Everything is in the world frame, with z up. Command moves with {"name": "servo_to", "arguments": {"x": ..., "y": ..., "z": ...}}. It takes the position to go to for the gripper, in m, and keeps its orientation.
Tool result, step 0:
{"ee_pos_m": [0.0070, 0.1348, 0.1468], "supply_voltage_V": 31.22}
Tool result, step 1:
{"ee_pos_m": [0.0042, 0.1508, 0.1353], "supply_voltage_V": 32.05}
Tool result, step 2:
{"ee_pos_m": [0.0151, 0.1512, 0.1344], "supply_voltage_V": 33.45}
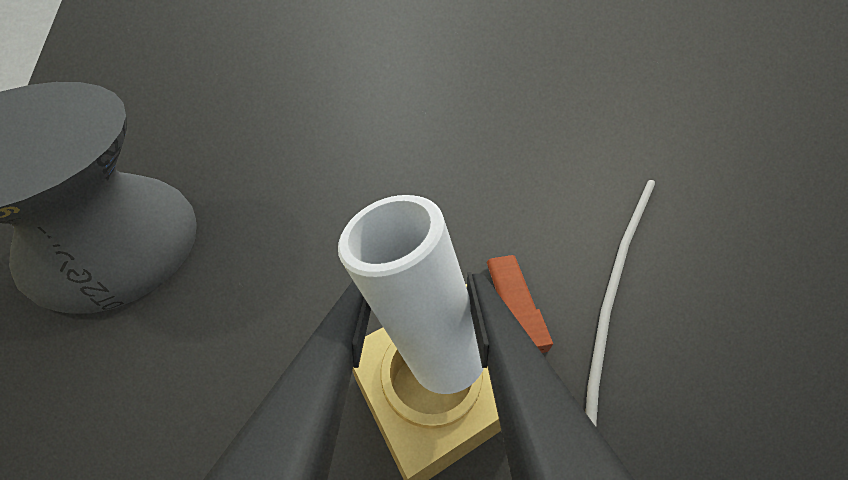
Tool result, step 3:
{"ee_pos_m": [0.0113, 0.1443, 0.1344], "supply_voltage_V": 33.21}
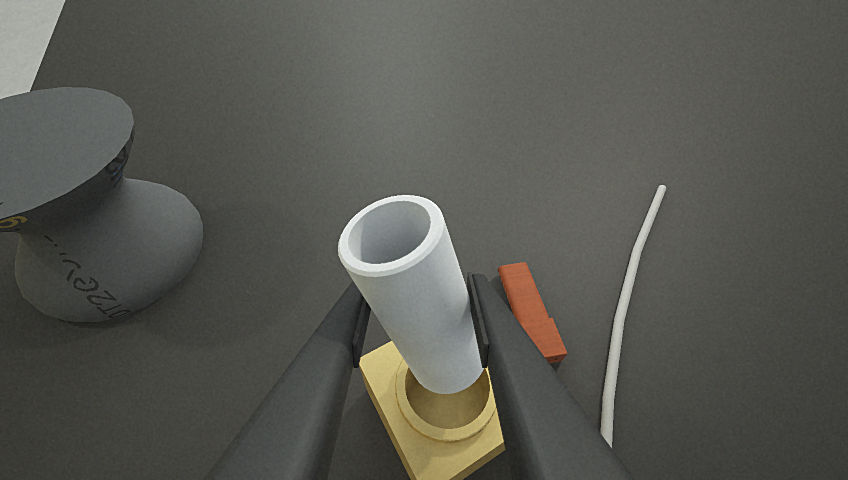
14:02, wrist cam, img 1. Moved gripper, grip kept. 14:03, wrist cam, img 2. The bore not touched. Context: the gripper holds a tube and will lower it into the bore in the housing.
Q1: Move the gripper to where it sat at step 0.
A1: {"name": "servo_to", "arguments": {"x": 0.0070, "y": 0.1348, "z": 0.1468}}
